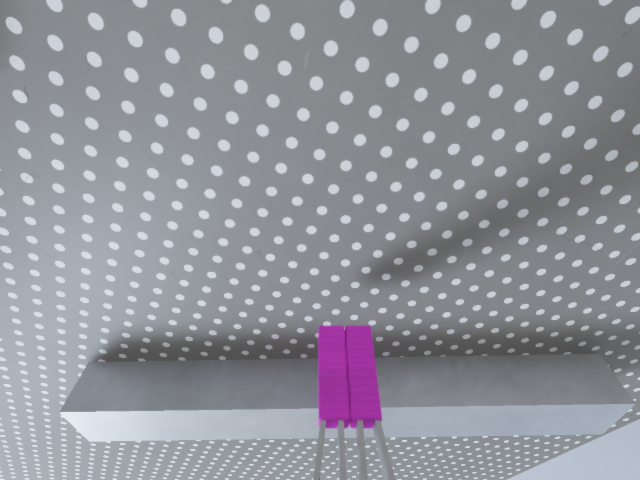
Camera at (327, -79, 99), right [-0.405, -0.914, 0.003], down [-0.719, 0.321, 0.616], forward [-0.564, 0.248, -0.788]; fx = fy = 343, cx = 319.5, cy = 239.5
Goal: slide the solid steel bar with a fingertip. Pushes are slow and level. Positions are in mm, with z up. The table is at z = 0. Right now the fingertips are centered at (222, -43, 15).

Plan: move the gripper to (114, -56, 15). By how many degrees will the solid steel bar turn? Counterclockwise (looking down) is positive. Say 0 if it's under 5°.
-22

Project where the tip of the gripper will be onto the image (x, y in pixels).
(436, 435)

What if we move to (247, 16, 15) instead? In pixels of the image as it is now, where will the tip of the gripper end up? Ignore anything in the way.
(182, 333)

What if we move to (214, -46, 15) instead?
(359, 341)
